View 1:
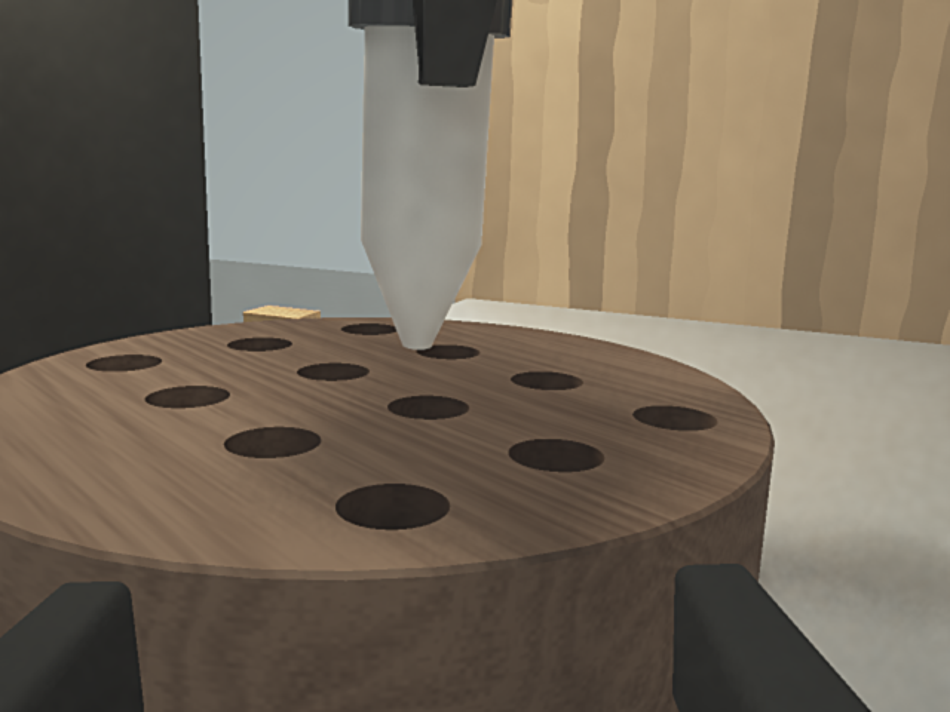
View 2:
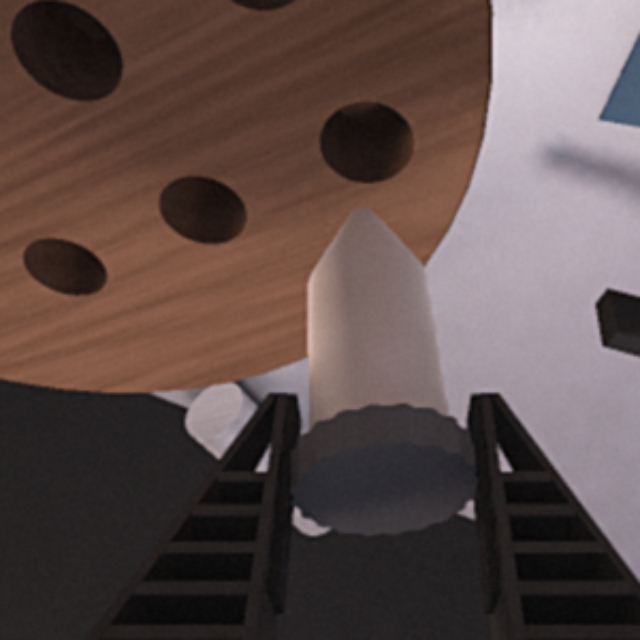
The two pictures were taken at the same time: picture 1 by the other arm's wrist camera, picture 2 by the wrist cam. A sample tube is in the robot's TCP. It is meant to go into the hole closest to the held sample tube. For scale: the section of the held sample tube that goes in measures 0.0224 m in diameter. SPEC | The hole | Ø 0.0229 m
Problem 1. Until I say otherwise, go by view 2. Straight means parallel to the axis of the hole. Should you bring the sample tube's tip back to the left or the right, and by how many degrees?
The right, 4°

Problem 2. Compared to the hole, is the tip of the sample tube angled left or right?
Left.

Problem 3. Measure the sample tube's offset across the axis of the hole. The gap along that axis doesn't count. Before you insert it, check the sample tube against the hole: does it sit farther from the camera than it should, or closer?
Closer

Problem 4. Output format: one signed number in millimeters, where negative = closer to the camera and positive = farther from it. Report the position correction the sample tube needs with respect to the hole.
4

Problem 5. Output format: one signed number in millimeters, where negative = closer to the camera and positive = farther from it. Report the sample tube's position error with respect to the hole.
-4
